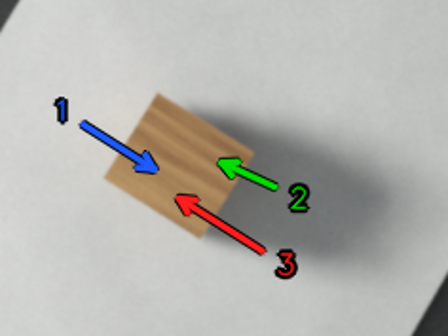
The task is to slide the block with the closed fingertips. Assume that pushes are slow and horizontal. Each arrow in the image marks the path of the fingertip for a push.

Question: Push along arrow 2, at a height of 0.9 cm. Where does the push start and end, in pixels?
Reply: From (275, 187) to (221, 162)

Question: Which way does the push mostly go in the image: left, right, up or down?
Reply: left

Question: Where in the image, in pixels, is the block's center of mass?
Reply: (179, 167)

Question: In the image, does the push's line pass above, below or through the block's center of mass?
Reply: Above it

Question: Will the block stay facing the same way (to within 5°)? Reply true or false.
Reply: false
